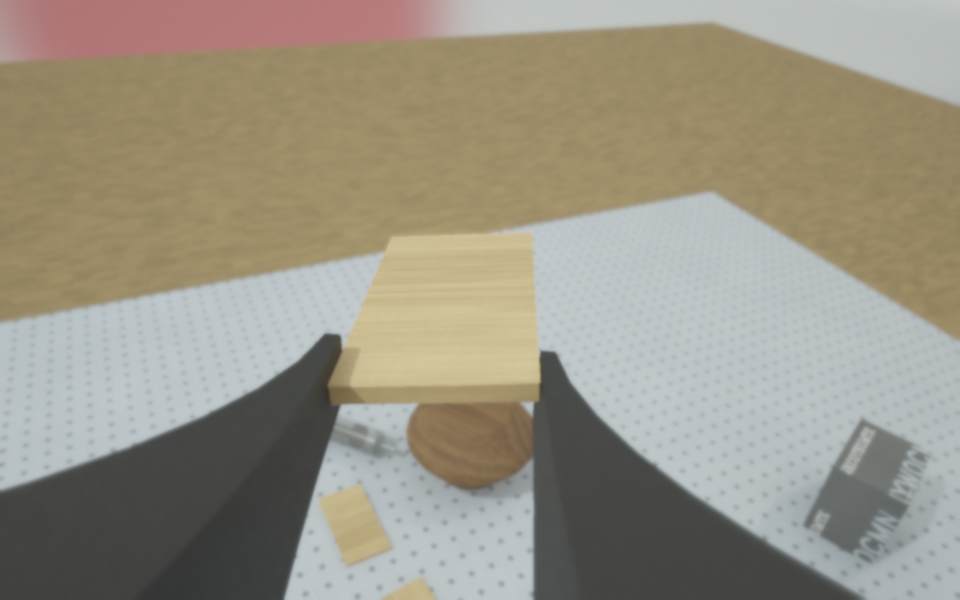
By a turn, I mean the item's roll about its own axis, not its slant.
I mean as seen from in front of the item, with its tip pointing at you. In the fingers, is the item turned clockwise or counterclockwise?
clockwise
